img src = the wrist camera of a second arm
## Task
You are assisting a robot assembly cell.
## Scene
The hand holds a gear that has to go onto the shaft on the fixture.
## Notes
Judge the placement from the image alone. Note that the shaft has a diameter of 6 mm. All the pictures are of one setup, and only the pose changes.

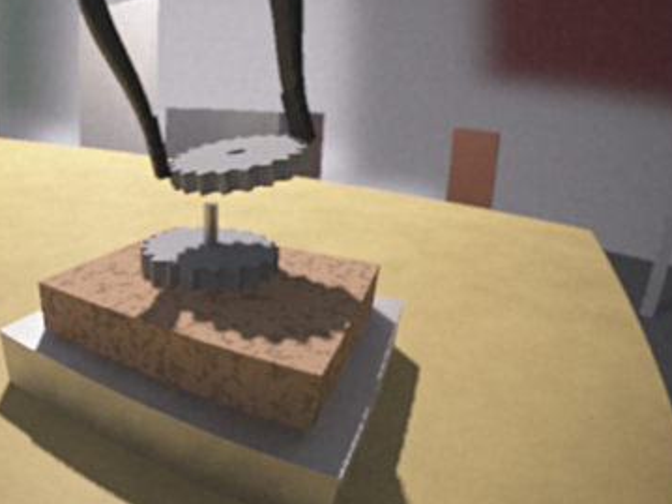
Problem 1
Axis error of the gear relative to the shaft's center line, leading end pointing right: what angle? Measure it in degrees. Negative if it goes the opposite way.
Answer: 11
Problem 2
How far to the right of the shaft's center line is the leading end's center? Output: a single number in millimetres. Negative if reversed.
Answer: 10.2
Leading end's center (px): (239, 171)

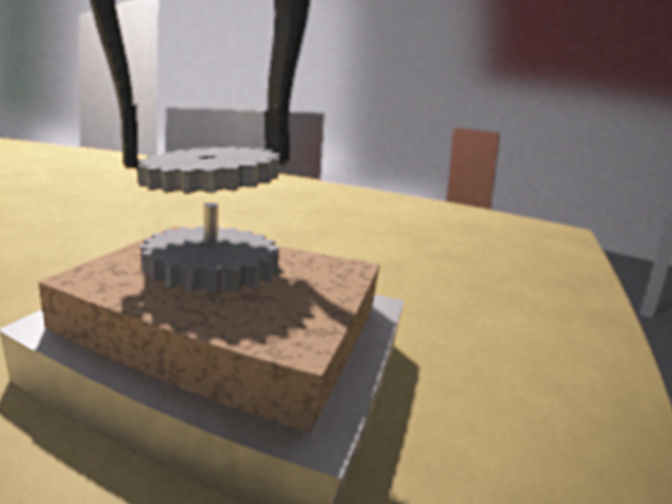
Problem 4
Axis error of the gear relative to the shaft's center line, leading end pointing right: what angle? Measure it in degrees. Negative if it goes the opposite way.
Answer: 4
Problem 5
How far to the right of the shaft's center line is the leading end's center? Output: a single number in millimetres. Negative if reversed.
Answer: -1.4
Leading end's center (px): (208, 177)

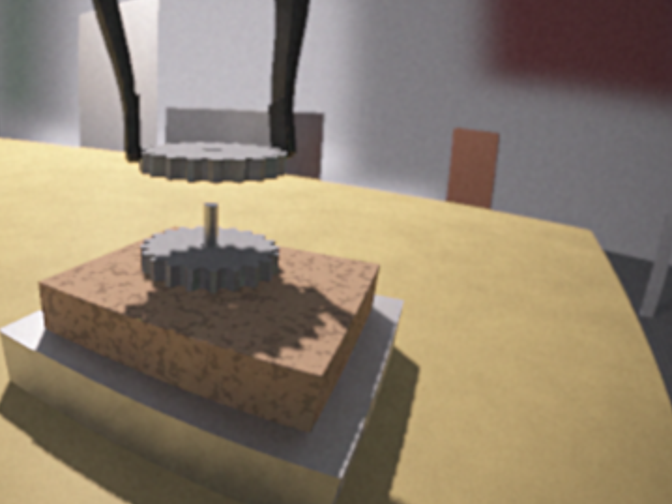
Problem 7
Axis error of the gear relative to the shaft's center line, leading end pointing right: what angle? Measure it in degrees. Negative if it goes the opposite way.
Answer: 0
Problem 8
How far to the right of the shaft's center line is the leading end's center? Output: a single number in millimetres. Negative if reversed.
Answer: 0.0
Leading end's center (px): (212, 170)

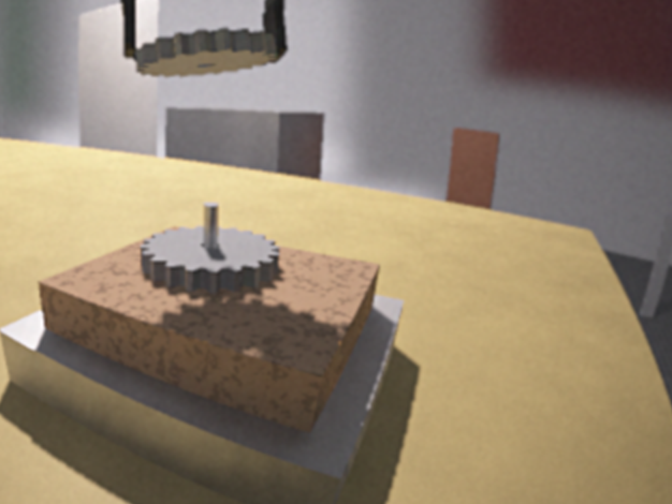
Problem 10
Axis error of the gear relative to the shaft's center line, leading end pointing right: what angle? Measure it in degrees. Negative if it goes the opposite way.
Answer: 7
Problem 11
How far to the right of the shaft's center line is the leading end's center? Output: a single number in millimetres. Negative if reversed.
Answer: -2.7
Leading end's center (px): (206, 65)

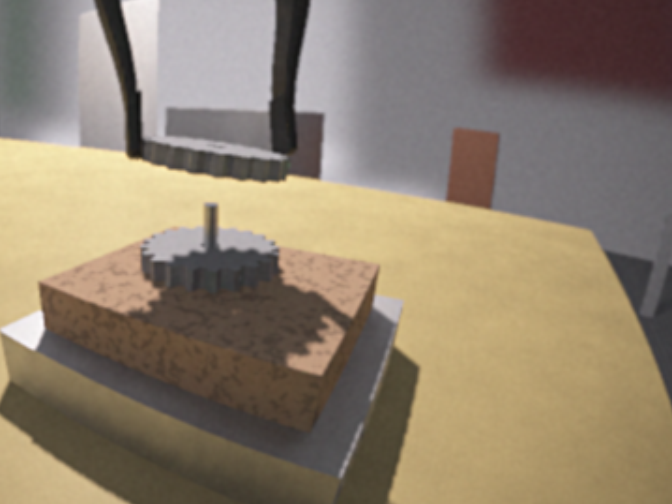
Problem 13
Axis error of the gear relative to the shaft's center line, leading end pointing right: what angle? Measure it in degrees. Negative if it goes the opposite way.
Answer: -7
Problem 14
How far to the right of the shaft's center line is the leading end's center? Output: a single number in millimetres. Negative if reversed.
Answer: 0.4
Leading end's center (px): (213, 167)

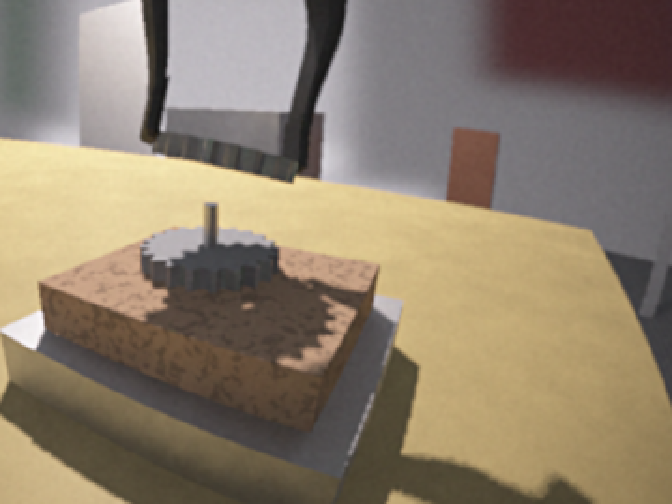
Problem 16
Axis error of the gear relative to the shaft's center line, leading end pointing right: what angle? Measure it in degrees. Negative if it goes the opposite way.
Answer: -11
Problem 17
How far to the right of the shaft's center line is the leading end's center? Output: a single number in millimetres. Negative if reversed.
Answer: 3.8
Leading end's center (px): (222, 168)
